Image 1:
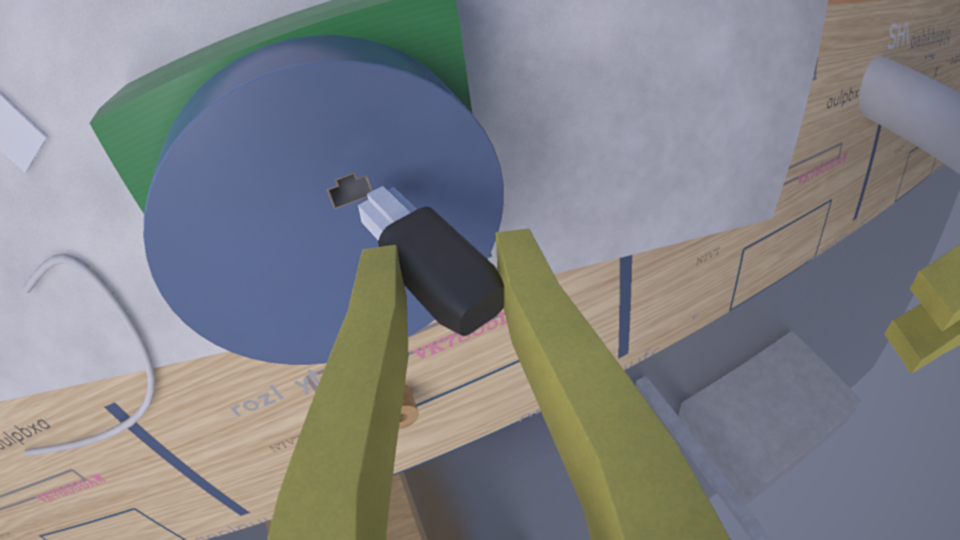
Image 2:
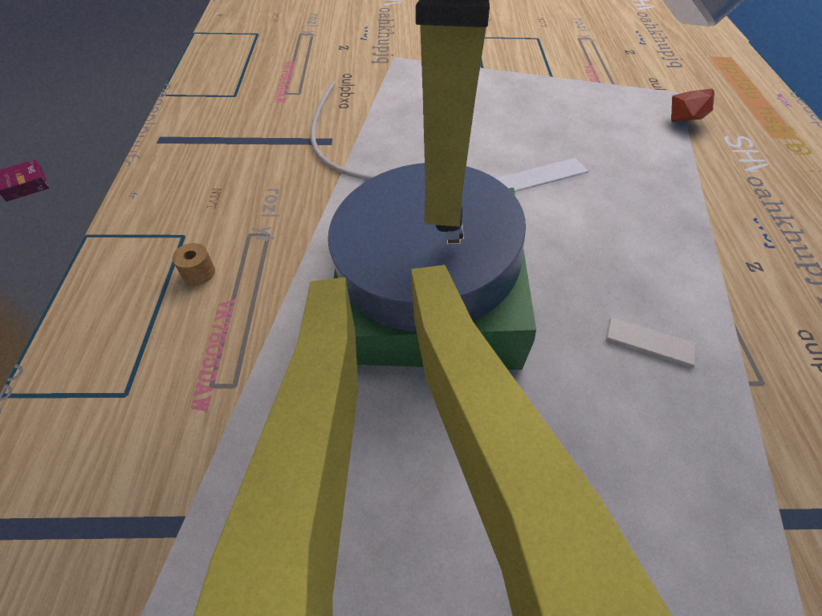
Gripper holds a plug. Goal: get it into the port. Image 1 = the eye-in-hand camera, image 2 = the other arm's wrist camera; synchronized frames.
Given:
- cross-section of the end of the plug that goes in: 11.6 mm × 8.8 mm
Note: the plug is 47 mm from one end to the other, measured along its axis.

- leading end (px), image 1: (377, 204)
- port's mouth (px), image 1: (350, 192)
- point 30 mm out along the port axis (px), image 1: (372, 255)
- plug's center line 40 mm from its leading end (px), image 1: (466, 294)
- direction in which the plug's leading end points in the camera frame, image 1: [-0.64, -0.61, 0.48]
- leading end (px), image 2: (453, 230)
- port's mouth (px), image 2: (453, 236)
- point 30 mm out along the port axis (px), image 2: (451, 196)
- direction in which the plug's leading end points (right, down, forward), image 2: [0.23, 0.33, 0.92]
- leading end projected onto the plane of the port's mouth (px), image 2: (453, 243)
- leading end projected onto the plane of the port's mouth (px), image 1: (369, 184)
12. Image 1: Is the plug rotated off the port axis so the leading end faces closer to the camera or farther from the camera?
closer
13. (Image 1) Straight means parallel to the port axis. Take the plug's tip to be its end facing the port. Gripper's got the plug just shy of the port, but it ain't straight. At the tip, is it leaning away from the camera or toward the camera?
Toward
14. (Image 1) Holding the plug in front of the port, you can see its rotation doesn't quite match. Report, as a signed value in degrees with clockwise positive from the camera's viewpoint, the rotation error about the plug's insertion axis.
+5 degrees
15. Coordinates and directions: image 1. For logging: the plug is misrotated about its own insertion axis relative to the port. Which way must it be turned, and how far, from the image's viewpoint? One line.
counterclockwise 5 degrees
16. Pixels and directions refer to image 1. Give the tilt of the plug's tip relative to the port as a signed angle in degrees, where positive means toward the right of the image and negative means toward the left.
-17°
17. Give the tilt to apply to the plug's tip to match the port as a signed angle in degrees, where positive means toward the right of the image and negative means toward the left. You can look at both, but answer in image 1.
+17°
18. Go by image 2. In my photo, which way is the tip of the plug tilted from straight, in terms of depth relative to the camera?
Away from the camera
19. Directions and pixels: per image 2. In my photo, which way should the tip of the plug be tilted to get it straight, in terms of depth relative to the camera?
Toward the camera
